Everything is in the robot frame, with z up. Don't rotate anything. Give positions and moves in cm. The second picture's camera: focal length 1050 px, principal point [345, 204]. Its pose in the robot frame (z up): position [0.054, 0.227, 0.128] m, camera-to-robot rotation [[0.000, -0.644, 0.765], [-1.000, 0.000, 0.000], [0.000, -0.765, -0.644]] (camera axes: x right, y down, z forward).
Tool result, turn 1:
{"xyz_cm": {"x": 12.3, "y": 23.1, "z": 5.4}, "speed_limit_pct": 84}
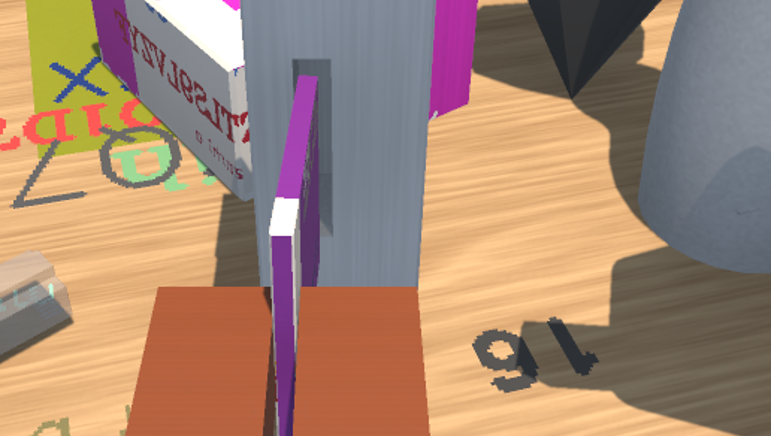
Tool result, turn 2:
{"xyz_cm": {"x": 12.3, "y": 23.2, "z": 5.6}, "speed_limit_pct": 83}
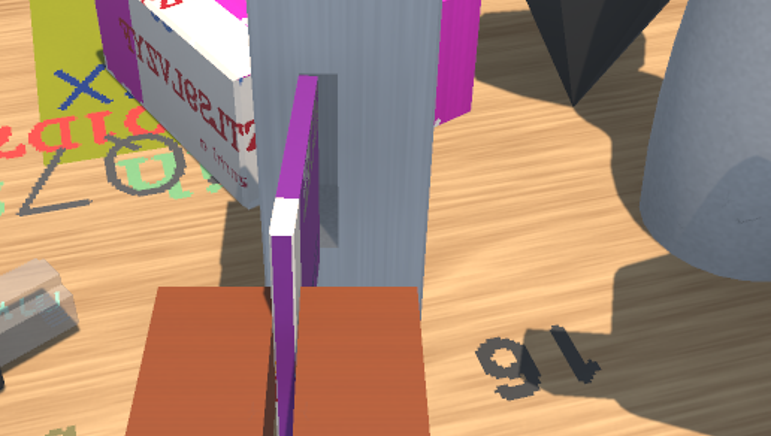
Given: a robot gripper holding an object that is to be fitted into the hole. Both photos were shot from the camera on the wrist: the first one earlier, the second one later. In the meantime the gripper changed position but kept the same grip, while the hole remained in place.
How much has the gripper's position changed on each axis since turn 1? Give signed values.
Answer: {"x": 0.0, "y": 0.1, "z": 0.2}

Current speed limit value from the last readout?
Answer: 83%

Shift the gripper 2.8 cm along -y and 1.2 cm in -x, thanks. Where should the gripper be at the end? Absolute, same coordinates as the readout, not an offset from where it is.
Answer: {"x": 11.1, "y": 20.4, "z": 5.6}
